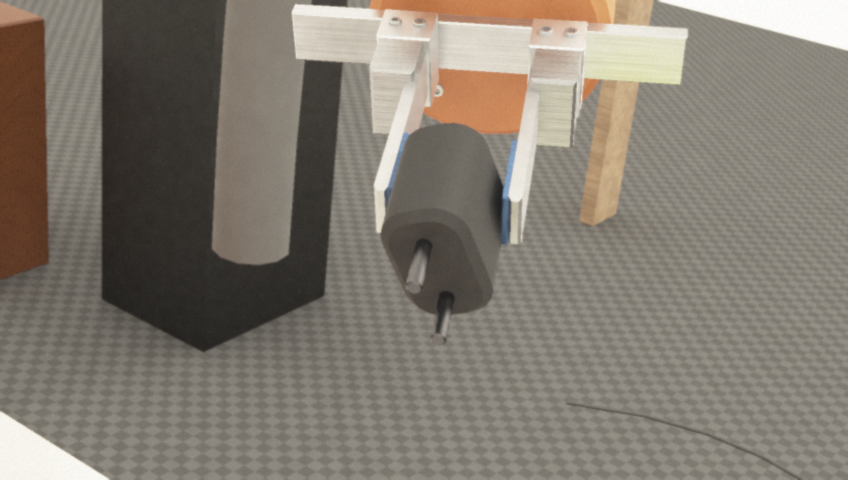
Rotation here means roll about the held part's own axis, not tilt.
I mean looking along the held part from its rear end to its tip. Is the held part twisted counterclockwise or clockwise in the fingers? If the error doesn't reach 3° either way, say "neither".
Clockwise
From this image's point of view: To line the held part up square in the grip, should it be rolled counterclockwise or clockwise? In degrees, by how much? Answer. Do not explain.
17° clockwise
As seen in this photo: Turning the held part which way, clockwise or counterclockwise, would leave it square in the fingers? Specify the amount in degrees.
17° clockwise
